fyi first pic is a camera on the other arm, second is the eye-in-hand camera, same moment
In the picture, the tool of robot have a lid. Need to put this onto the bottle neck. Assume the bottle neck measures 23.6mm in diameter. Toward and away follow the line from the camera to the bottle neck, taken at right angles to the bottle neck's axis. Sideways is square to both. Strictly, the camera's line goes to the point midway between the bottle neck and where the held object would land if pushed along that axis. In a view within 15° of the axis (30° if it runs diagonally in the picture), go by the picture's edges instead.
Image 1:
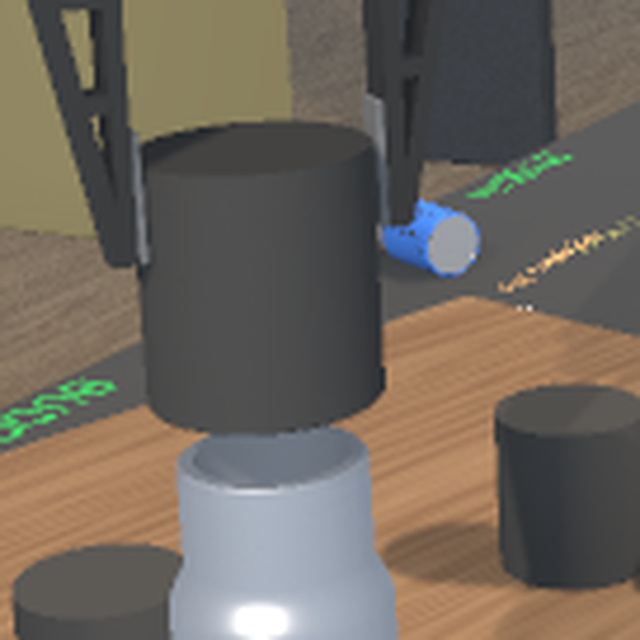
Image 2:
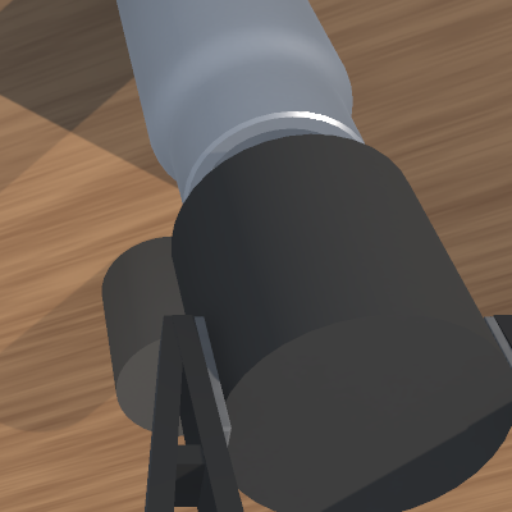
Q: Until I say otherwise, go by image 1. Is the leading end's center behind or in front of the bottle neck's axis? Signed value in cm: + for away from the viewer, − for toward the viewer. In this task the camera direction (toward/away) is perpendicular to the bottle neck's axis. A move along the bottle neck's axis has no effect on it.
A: 0.06
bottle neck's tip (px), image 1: (272, 454)
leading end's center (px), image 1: (266, 394)
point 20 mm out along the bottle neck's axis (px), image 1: (261, 296)
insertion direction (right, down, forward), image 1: [0.05, 0.97, 0.22]
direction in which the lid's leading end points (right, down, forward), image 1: [0.05, 0.97, 0.22]
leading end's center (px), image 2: (291, 234)
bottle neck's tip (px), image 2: (279, 194)
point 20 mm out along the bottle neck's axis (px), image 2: (319, 299)
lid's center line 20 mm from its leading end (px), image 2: (335, 349)
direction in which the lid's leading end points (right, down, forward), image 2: [0.00, -0.58, 0.81]
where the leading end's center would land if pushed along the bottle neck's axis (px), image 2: (278, 198)
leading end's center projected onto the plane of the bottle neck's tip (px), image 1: (270, 452)
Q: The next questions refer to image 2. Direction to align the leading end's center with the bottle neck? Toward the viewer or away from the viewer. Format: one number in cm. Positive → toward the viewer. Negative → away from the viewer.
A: 0.06
